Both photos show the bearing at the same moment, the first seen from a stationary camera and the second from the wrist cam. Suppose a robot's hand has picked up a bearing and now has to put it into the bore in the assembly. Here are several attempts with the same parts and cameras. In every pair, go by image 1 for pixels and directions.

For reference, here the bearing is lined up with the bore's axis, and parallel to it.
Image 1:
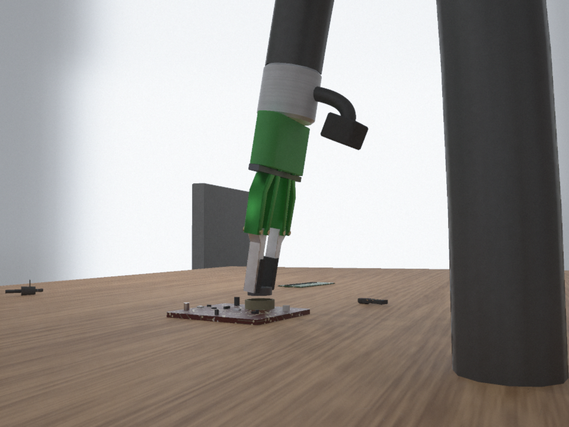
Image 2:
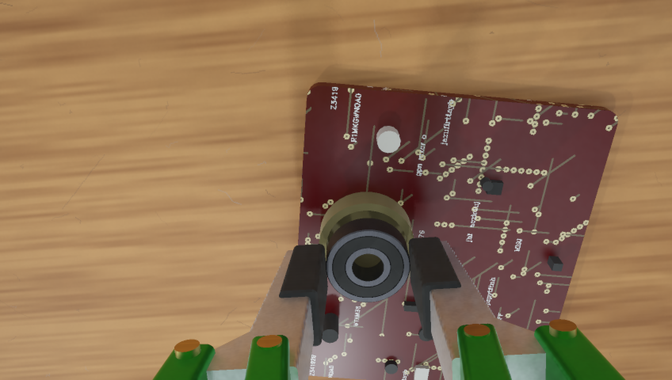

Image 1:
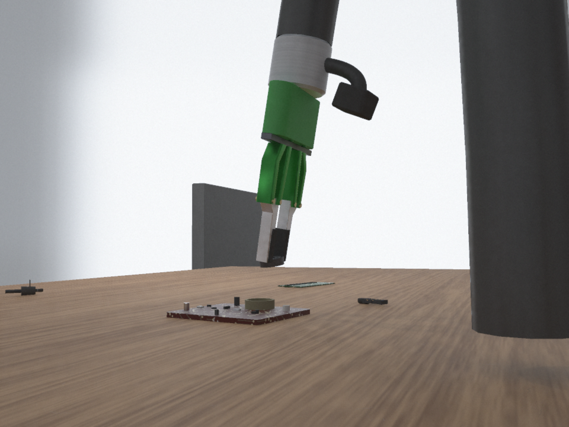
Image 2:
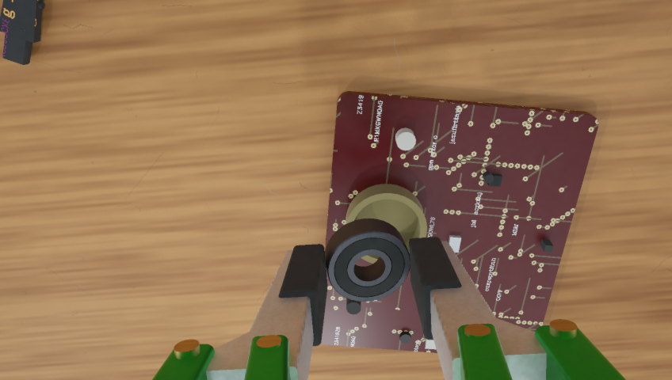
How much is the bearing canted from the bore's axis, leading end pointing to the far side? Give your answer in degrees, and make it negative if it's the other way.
6
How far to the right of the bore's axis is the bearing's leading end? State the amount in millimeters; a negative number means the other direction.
12.3
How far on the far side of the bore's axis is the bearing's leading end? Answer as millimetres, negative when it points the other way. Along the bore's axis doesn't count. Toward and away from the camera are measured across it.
3.1
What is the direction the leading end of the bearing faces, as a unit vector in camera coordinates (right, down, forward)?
[0.13, 0.99, 0.05]
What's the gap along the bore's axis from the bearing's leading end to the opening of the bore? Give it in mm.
32.6 mm

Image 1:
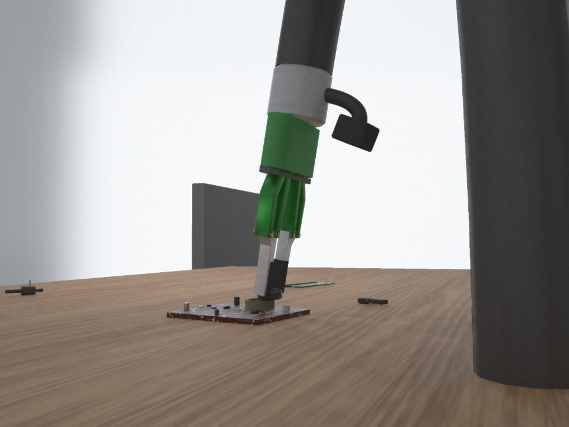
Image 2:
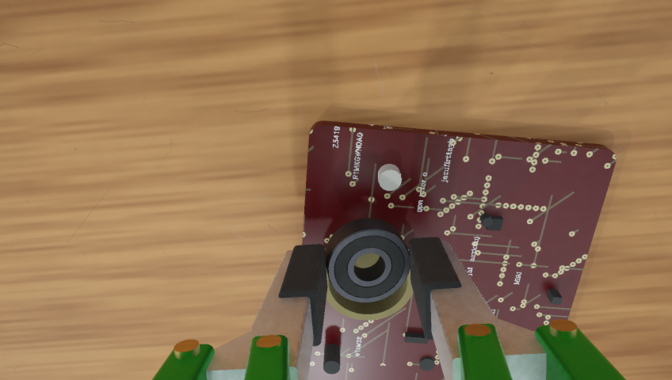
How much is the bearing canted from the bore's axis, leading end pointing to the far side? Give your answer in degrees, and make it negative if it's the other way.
8
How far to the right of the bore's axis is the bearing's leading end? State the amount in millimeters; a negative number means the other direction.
9.8
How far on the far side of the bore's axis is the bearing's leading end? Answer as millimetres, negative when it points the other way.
-4.1
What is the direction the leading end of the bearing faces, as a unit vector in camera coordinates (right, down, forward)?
[0.06, 0.99, 0.09]
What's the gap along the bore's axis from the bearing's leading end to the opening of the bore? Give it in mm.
2.0 mm

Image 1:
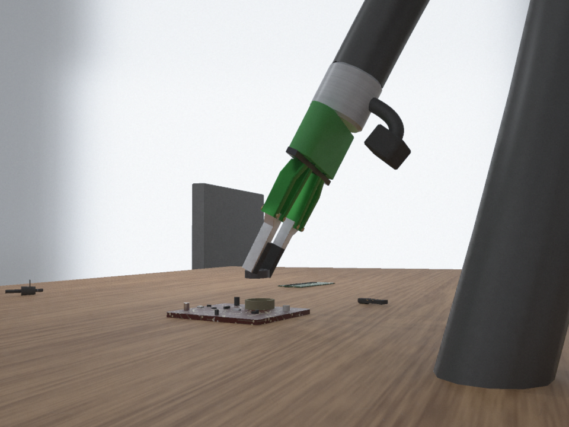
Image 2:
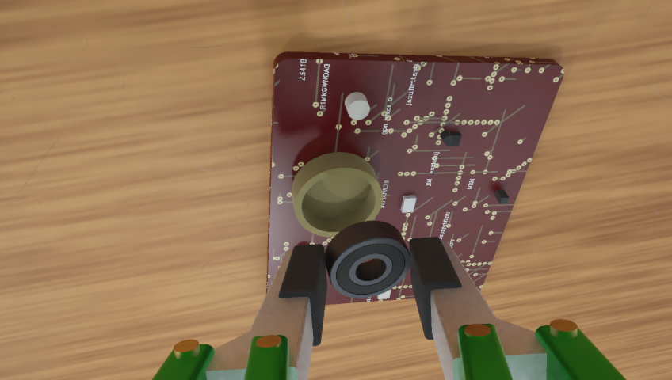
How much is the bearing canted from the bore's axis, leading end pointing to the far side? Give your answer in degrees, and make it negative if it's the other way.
2
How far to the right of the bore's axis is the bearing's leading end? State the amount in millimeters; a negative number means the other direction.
-2.4
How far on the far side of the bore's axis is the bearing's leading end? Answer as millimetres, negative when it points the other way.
-2.8
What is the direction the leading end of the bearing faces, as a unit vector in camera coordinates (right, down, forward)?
[0.02, 1.00, -0.01]
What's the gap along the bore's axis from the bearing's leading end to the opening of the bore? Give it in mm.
21.4 mm

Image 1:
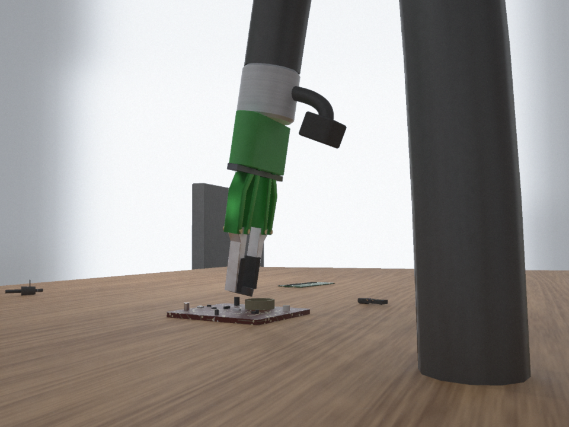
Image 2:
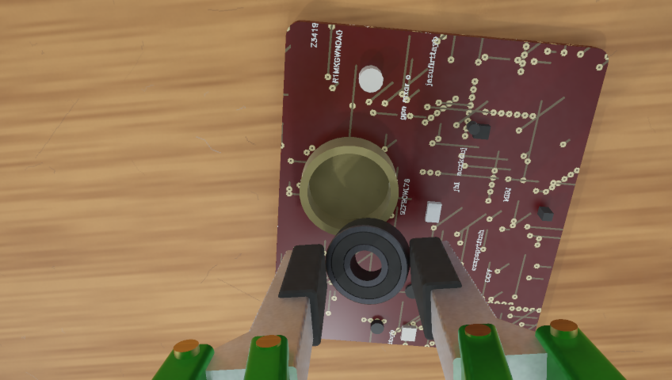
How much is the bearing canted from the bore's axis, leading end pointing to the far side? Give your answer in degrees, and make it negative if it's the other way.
-7
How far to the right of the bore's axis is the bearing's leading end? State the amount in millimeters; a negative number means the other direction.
-18.7
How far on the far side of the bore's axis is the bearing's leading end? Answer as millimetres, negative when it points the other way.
3.7
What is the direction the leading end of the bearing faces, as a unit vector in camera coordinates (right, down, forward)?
[-0.23, 0.96, -0.18]
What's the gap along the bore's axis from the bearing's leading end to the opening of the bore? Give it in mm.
5.3 mm

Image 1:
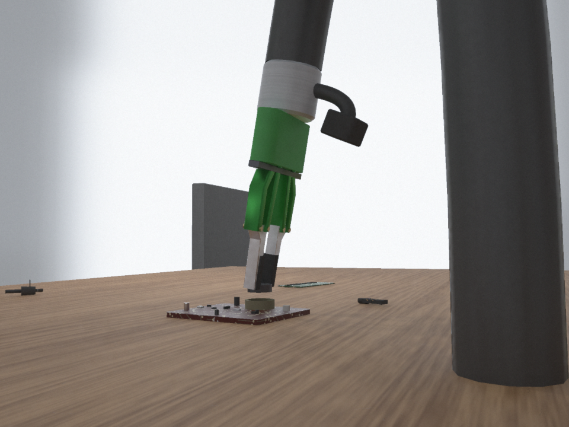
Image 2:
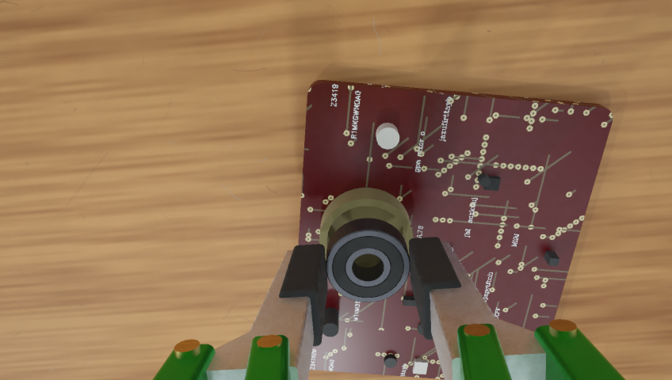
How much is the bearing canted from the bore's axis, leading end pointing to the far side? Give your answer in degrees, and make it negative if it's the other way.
0
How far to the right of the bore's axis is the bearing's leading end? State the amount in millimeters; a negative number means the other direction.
0.0
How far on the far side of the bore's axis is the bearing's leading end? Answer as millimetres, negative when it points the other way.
0.0
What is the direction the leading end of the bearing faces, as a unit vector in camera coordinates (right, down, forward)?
[0.01, 1.00, -0.05]
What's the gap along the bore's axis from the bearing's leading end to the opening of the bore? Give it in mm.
7.5 mm
